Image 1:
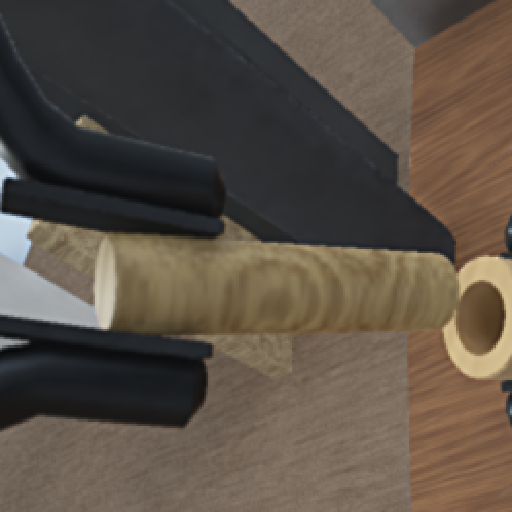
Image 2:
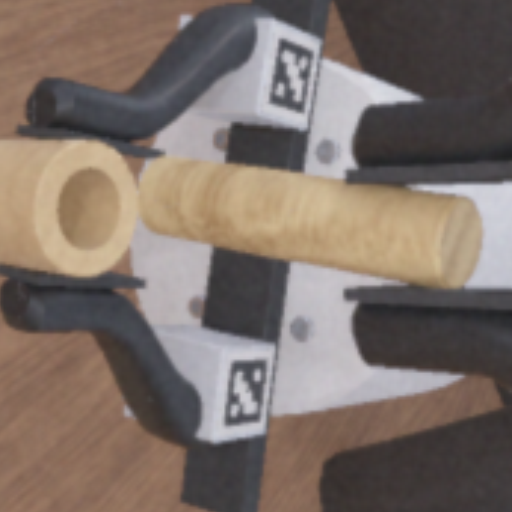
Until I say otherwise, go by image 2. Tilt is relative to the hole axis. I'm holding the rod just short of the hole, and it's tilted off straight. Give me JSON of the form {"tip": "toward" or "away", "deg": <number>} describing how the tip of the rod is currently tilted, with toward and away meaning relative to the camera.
{"tip": "toward", "deg": 3}
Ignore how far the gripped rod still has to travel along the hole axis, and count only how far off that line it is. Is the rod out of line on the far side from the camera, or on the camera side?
On the far side from the camera, 3.7 mm.
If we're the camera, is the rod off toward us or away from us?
away from us
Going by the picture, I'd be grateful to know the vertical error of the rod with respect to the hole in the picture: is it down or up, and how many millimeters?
Up, 2.7 mm
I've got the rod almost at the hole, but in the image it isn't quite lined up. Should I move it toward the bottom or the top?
bottom
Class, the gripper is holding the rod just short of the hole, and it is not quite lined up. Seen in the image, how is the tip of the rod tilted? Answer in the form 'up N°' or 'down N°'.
up 4°
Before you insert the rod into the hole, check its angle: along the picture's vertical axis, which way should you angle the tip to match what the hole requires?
Down
